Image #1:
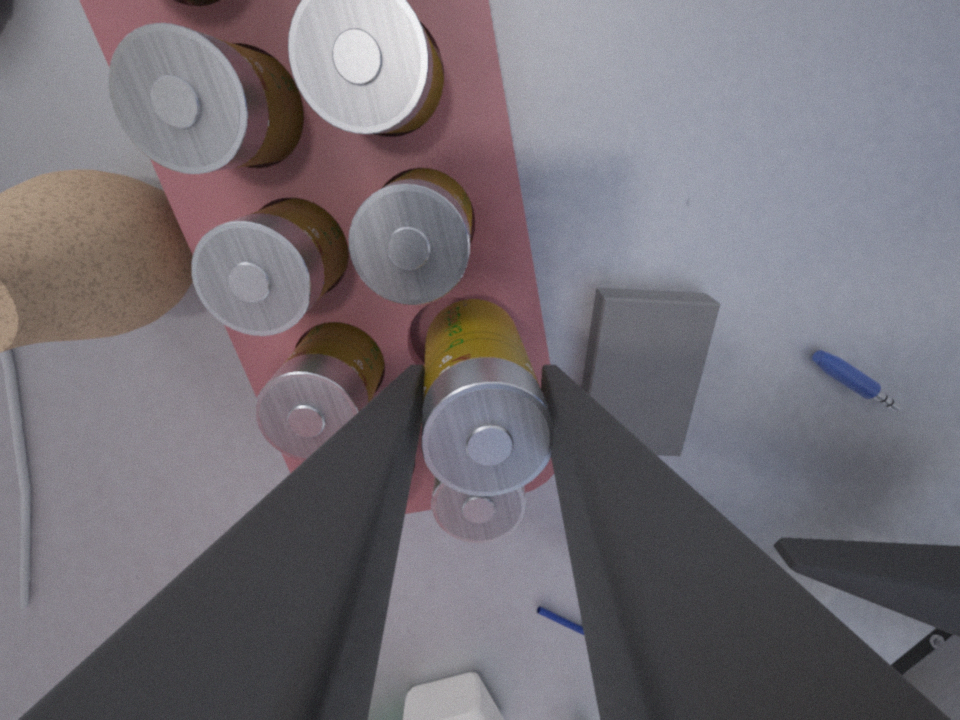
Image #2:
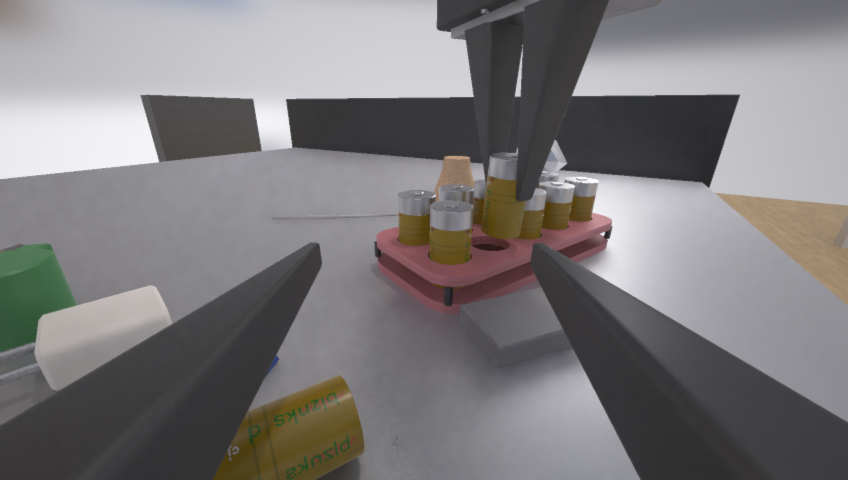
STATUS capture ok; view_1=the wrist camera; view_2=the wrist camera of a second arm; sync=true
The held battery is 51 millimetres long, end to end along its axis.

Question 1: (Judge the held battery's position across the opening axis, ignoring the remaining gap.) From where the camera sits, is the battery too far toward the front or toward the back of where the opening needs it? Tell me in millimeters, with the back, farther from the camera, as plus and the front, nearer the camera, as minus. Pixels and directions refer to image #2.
-2.1 mm
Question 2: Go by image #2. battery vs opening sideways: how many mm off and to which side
6.6 mm, right
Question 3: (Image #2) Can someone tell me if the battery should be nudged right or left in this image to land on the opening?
It should be nudged left.
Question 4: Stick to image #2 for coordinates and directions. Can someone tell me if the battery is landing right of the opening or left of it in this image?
It's landing right of it.
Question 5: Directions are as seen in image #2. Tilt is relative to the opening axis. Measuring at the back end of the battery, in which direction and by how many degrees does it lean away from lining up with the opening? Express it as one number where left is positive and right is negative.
-2.6°
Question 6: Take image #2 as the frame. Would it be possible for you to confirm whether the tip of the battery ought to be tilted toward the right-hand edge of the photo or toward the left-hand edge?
It ought to be tilted toward the right-hand edge.
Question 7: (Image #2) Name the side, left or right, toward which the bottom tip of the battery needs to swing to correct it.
right
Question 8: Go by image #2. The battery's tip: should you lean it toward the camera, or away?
toward
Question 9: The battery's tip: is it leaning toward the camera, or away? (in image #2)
away
